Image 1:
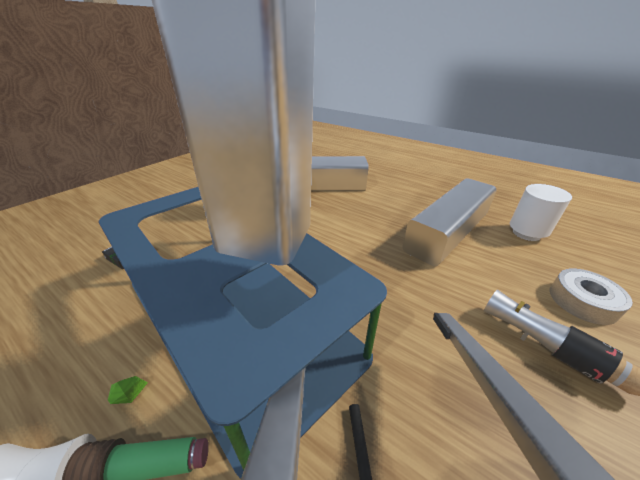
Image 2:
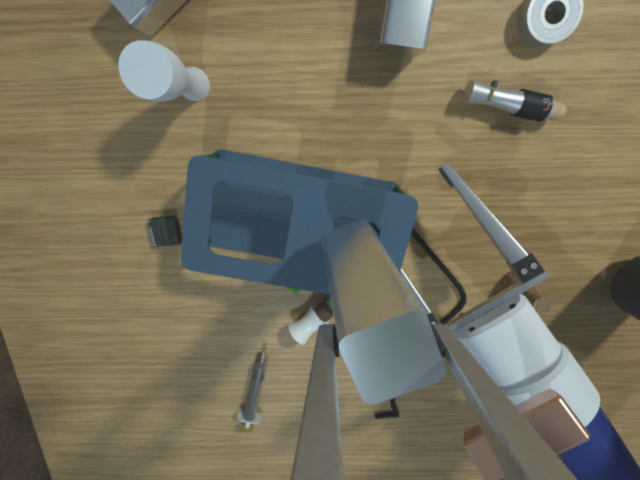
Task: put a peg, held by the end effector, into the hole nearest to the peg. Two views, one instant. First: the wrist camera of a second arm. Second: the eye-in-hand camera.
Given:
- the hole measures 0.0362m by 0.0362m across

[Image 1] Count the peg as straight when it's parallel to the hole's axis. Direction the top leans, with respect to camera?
Toward the camera.

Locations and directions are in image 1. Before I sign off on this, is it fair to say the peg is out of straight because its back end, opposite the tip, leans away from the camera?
No

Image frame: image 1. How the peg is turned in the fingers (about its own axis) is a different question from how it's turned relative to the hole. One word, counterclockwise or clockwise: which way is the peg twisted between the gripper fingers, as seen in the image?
counterclockwise

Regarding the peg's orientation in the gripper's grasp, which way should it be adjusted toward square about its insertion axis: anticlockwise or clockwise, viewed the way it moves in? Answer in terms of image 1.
Clockwise

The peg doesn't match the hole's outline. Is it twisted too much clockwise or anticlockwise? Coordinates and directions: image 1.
anticlockwise

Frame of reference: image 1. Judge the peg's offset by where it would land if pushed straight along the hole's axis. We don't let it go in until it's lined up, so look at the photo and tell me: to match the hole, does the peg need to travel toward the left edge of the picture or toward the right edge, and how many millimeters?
Toward the left edge, 1 mm

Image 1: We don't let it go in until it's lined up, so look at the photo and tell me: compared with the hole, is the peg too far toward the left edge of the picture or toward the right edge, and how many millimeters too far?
Toward the right edge, 1 mm

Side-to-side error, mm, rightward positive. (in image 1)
1 mm

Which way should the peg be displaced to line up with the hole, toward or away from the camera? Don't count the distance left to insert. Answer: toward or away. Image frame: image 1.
toward

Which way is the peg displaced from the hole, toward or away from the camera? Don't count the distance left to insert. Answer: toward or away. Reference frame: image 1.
away
